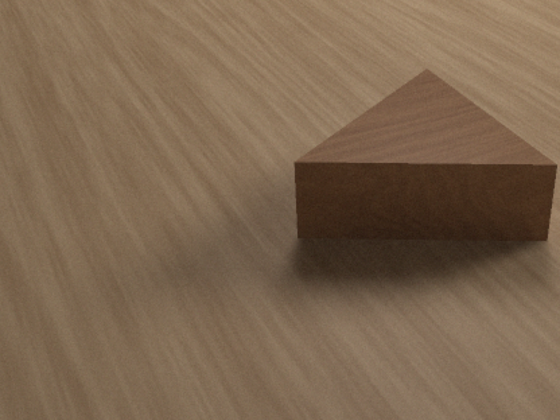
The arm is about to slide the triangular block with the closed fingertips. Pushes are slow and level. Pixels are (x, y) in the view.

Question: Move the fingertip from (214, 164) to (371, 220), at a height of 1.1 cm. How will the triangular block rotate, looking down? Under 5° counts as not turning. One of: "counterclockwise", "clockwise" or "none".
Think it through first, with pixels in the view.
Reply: In the view, it goes mostly right.
The center of mass is at (424, 164). Projected to the push's height, it's at (424, 157).
The push's line passes below the center of mass.
Pushing right, below the center of mass, turns it counterclockwise.
Answer: counterclockwise
